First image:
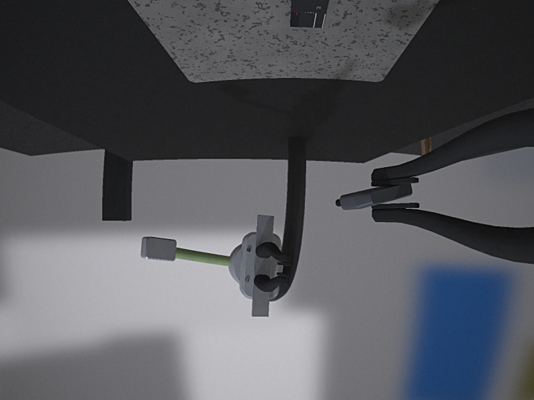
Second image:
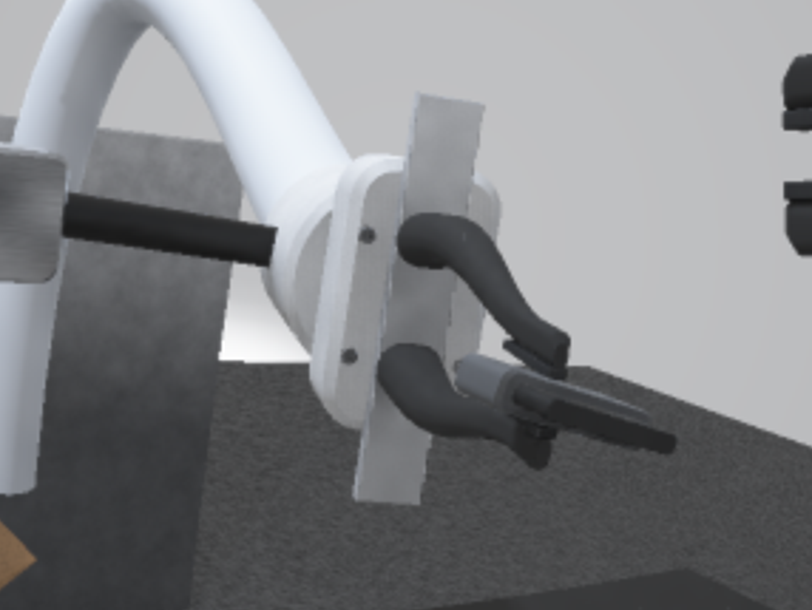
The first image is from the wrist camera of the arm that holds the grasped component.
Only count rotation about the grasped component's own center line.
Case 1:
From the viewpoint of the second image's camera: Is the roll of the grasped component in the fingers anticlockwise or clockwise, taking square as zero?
Clockwise
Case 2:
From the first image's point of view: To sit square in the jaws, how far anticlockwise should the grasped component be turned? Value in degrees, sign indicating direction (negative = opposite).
-12.8
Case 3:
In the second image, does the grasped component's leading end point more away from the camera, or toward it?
Toward
